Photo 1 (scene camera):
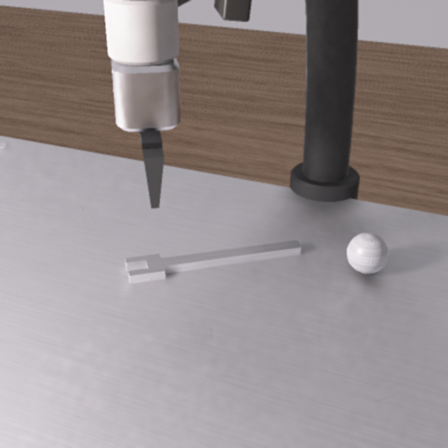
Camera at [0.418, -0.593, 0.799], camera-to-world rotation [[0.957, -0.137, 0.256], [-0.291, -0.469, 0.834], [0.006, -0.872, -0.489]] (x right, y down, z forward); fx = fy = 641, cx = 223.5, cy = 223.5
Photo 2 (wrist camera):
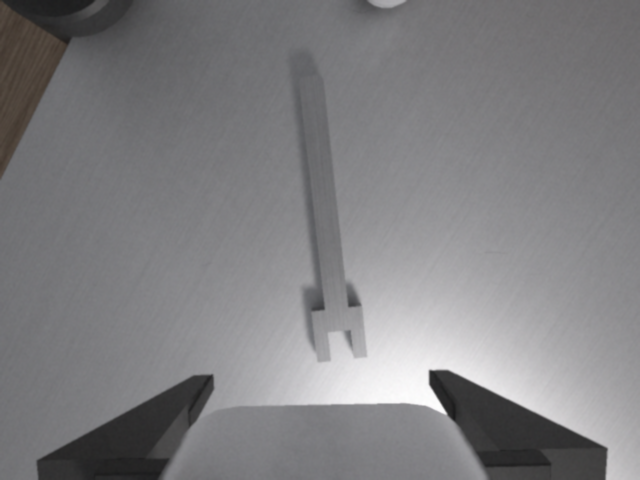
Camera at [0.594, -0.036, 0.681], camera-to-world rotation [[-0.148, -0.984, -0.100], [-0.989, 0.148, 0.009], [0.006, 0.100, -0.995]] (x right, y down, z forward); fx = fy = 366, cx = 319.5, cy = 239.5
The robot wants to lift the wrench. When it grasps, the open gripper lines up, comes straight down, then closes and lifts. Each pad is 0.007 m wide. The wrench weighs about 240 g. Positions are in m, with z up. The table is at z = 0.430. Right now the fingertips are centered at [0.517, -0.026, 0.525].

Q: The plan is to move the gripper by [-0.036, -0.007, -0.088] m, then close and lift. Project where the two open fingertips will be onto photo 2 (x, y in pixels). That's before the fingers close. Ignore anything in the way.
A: [269, 367] and [406, 364]

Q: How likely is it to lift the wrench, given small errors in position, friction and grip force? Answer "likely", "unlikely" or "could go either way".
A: unlikely
